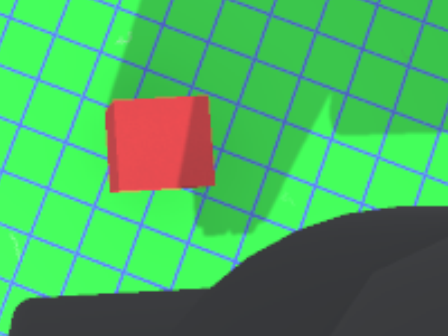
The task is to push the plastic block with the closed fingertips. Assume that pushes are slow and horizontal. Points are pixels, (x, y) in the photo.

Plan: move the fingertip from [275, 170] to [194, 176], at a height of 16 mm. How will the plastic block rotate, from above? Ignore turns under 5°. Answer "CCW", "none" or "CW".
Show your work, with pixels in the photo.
In the photo, it goes mostly left.
The center of mass is at [156, 146].
The push's line passes below the center of mass.
Pushing left, below the center of mass, turns it clockwise.
Answer: CW
